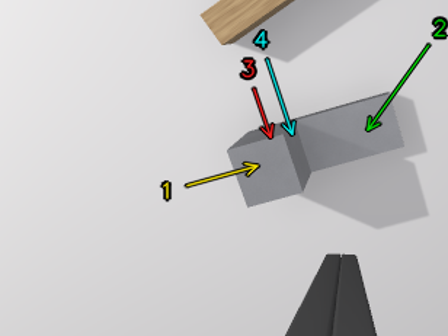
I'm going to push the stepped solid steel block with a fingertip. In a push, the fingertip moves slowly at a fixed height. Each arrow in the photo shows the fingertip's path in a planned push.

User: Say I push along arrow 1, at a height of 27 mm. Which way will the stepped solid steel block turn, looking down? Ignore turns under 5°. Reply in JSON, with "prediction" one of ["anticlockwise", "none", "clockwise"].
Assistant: {"prediction": "none"}

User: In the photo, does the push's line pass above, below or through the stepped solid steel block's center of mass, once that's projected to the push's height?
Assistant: Through it

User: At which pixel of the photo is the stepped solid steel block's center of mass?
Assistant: (295, 151)
